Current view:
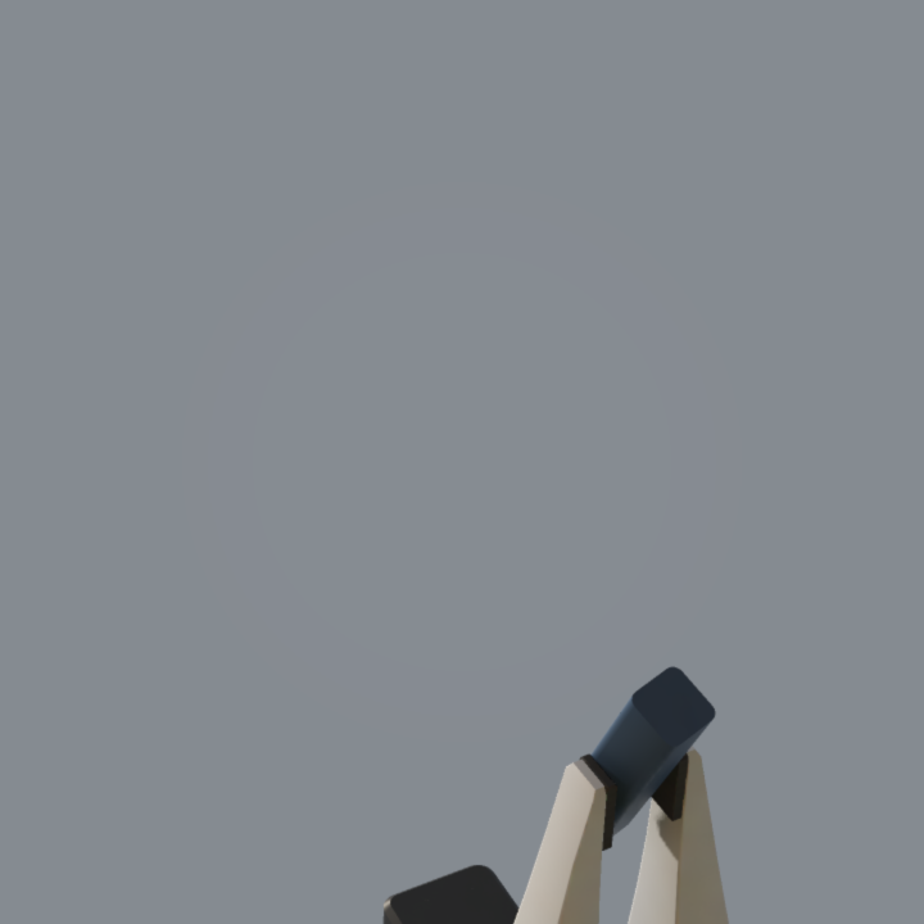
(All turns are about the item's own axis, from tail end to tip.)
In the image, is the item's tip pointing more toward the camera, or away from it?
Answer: Toward
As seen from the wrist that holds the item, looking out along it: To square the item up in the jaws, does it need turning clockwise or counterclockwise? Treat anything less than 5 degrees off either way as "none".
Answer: Counterclockwise
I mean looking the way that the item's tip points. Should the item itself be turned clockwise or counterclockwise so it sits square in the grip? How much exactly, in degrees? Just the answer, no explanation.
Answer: 14 degrees counterclockwise
